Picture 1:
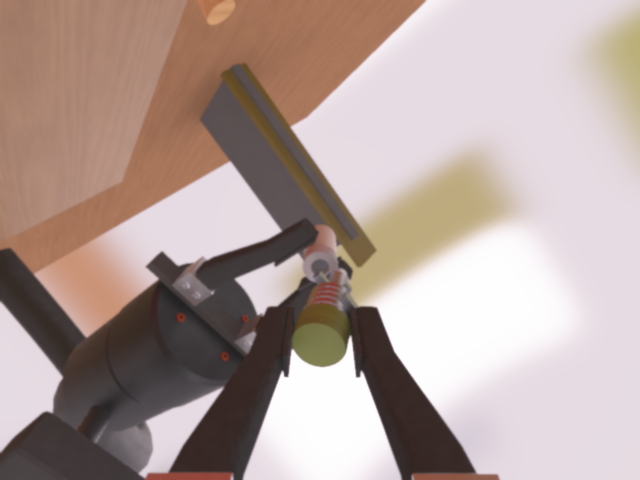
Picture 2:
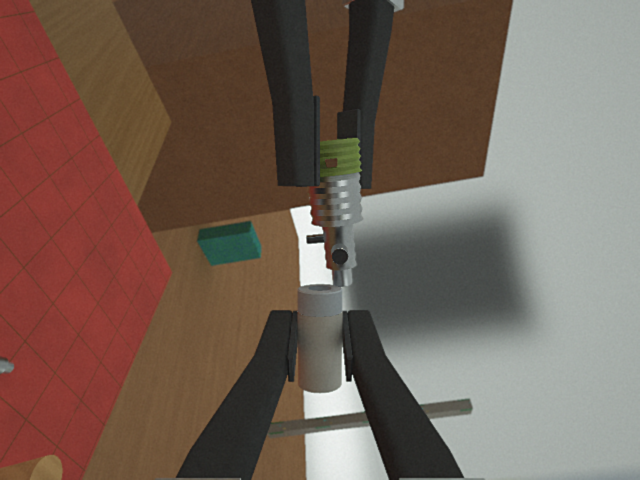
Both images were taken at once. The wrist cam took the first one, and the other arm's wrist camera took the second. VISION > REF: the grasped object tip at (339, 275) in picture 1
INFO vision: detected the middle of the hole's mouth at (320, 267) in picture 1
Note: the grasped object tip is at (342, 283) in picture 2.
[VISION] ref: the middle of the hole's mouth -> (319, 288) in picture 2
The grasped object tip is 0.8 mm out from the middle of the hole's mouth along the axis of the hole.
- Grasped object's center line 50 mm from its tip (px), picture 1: (318, 344)
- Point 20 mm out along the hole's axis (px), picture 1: (319, 289)
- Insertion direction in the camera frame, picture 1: [0.01, -0.37, 0.93]
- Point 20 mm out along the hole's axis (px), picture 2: (319, 231)
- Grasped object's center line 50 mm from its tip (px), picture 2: (329, 143)
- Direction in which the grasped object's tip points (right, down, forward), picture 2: [0.10, 0.96, 0.25]
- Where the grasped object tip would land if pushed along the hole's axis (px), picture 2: (342, 285)
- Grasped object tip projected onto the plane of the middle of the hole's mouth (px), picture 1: (339, 274)
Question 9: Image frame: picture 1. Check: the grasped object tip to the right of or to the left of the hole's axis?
Right
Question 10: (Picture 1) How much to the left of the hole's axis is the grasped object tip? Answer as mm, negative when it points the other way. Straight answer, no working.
-8.6
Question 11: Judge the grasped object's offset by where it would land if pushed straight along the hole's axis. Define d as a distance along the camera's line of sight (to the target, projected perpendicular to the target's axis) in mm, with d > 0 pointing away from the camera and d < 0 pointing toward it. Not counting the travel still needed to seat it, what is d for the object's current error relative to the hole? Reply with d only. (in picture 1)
3.9
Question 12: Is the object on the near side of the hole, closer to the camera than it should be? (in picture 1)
No
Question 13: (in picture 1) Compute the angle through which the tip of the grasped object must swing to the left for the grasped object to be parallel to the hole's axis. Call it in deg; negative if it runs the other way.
10
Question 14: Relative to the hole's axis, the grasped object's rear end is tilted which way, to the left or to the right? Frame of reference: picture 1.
Left
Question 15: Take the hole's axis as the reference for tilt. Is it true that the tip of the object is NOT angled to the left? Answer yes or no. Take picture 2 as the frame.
yes
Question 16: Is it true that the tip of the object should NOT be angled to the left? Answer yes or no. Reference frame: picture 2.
no
